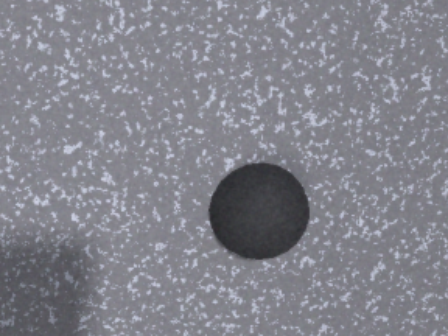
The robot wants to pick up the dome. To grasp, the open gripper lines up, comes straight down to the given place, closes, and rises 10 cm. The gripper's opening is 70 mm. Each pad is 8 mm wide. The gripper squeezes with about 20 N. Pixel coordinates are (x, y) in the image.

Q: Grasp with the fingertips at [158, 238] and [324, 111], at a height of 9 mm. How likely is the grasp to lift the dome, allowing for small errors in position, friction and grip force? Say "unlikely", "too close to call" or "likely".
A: unlikely
